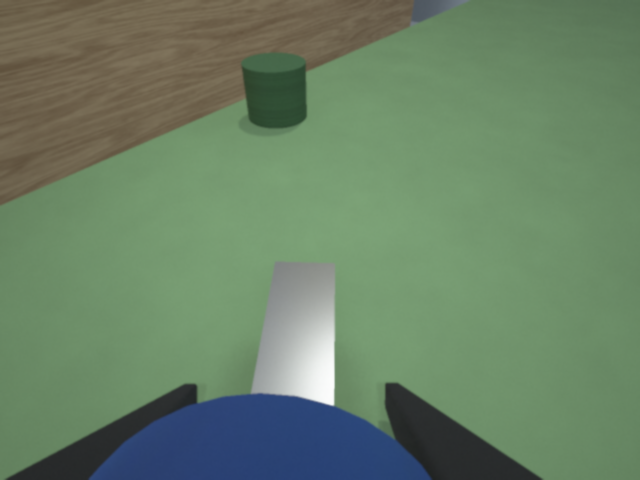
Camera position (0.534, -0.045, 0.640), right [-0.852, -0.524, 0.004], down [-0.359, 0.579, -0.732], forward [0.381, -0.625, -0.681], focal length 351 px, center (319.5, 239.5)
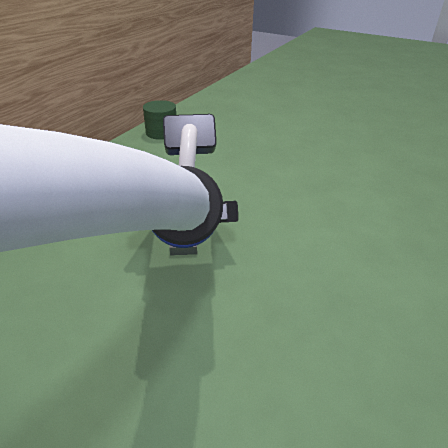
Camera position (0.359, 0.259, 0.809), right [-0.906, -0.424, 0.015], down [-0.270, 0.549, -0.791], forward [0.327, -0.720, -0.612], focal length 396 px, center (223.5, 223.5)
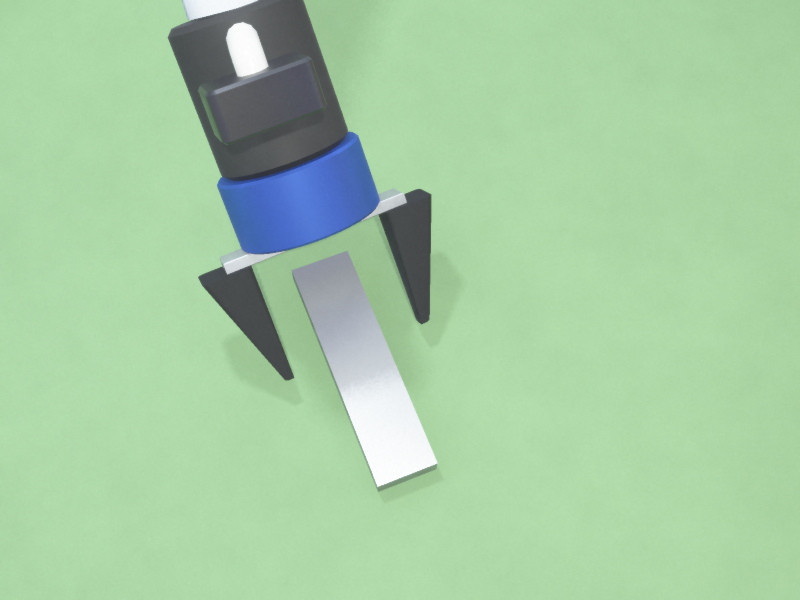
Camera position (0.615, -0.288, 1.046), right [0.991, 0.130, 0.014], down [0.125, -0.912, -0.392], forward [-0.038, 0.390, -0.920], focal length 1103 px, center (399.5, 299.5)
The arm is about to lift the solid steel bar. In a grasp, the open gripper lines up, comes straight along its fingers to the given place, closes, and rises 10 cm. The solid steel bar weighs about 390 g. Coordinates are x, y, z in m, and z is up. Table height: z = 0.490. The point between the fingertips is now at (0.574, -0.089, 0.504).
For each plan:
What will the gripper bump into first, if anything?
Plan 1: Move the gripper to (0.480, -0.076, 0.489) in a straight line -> The solid steel bar
